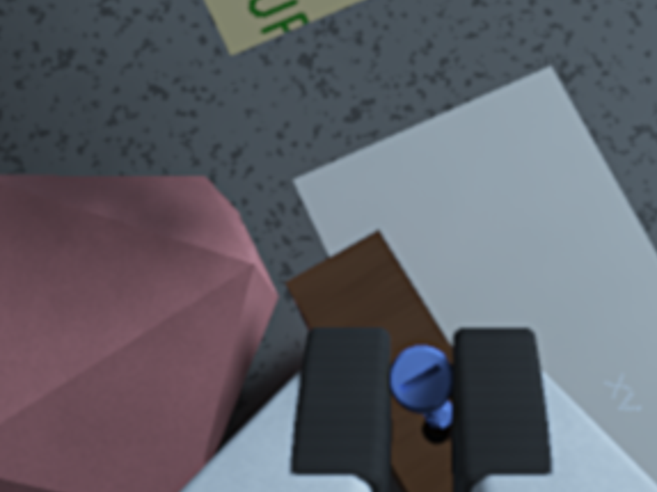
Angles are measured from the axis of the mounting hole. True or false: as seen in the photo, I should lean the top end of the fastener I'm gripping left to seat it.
False
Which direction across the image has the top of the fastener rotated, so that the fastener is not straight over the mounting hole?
Left
